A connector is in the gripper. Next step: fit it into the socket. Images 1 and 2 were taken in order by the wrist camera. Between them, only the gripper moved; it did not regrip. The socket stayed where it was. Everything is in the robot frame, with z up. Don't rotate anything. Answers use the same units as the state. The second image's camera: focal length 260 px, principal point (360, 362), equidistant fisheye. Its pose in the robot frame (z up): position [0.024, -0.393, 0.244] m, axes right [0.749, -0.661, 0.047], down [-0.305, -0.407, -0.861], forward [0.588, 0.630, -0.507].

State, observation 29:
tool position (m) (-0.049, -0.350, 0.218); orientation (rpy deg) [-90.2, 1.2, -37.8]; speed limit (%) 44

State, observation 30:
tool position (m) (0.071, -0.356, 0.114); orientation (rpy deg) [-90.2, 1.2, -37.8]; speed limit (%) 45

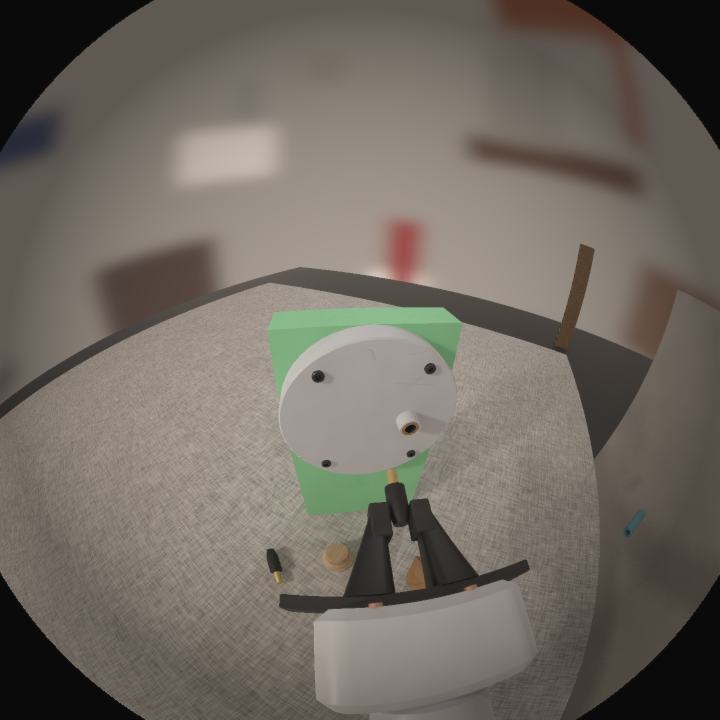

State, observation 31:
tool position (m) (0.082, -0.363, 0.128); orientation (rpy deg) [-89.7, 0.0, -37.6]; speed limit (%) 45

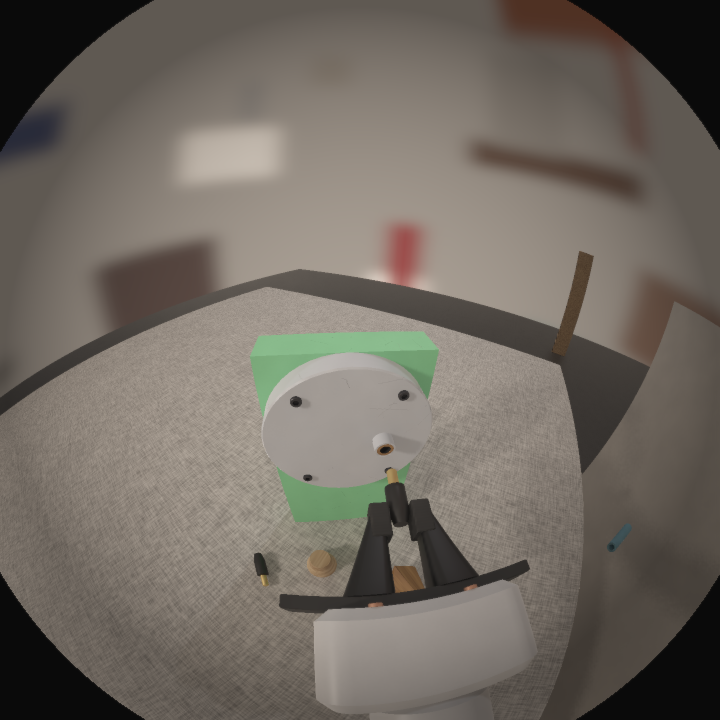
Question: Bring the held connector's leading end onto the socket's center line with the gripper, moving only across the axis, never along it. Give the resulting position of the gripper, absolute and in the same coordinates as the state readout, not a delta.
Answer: (0.081, -0.362, 0.132)
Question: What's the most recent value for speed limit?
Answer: 45%
